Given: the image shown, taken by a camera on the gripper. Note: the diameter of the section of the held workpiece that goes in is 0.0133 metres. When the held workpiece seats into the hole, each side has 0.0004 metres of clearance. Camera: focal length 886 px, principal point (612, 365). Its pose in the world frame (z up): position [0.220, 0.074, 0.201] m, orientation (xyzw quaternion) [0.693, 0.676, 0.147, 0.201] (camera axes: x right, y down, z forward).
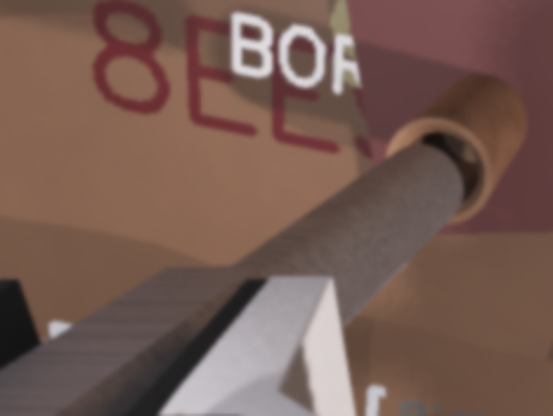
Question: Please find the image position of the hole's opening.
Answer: (438, 172)
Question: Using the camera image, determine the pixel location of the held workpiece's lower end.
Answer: (426, 182)
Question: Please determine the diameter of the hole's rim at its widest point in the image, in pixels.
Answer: 81
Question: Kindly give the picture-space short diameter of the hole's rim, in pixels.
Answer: 72
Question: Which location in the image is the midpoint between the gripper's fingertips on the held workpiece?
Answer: (166, 389)
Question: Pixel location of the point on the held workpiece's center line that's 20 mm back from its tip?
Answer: (380, 221)
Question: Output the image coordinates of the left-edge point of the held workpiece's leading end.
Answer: (398, 181)
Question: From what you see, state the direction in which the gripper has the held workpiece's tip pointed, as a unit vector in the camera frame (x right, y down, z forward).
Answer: [0.15, -0.46, 0.87]
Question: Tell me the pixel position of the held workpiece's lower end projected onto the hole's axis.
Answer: (415, 200)
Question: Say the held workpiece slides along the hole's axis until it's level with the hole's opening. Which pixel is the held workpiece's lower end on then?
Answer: (449, 155)
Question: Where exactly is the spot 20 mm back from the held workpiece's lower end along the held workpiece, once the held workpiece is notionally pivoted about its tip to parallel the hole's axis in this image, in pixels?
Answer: (391, 224)
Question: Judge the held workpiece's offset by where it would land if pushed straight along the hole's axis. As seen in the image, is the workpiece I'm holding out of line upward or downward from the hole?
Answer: upward
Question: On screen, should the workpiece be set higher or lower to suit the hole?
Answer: lower
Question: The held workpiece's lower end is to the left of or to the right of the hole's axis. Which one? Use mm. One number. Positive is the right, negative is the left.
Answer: 2.3
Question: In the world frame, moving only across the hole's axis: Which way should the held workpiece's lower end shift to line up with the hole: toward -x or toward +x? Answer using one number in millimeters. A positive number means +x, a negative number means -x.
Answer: 3.0
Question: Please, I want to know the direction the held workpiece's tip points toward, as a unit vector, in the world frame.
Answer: [0.02, 0.08, -1.00]
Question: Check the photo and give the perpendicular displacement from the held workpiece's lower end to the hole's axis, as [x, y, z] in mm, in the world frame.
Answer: [3.0, -2.4, 0.0]
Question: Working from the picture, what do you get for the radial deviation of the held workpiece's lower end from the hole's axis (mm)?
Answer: 3.8
